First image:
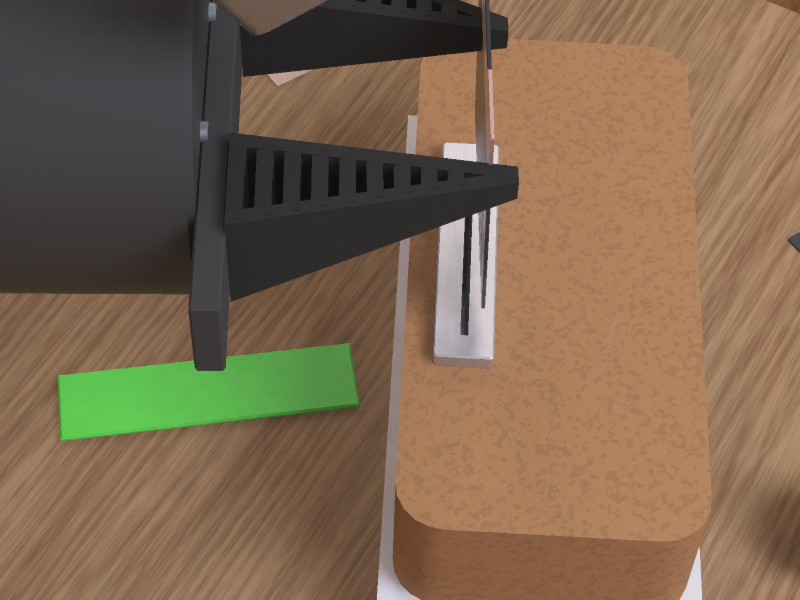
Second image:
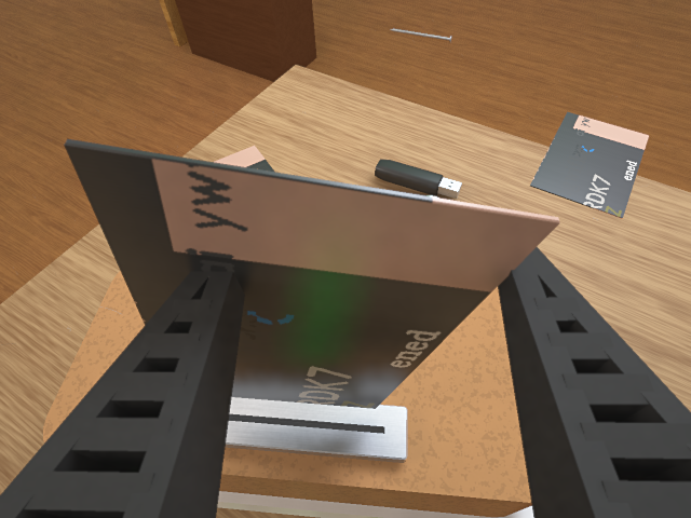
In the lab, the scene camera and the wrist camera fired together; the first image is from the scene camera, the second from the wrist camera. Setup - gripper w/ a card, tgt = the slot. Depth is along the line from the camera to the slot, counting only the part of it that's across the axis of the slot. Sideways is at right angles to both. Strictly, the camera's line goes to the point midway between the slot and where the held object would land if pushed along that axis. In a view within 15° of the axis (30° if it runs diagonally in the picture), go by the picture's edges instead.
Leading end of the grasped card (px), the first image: [479, 207]
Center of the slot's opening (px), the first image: [467, 245]
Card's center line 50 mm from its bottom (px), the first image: [484, 108]
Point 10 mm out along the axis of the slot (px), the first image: [469, 220]
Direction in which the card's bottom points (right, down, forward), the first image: [0.02, 0.39, 0.92]
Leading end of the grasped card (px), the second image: [278, 399]
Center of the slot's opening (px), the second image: [290, 422]
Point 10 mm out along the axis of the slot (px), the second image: [285, 411]
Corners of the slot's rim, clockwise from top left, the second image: [201, 411], [383, 426], [383, 433], [199, 418]
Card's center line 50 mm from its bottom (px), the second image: [298, 322]
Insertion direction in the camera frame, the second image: [0.03, 0.59, 0.81]
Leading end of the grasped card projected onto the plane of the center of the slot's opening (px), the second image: [285, 413]
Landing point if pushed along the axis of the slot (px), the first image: [476, 239]
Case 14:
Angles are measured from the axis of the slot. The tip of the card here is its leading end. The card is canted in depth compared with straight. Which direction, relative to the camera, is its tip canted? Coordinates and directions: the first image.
Away from the camera
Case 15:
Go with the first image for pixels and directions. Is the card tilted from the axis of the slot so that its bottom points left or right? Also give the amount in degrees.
Right, 1°
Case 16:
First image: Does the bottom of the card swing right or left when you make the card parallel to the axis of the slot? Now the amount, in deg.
Left, 1°
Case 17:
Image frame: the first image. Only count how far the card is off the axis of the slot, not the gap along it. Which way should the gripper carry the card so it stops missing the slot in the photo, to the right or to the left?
It should carry it to the left.
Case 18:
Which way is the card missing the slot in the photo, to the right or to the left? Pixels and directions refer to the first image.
It's missing it to the right.
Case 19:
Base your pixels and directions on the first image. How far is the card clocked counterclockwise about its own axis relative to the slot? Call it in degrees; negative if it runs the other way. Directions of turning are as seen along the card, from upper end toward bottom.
4
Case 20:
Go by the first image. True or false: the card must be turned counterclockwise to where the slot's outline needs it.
False
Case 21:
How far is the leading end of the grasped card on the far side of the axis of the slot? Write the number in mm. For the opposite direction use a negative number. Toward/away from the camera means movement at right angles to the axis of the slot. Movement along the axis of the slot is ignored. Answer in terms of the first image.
2.0
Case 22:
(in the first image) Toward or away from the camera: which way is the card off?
Away from the camera
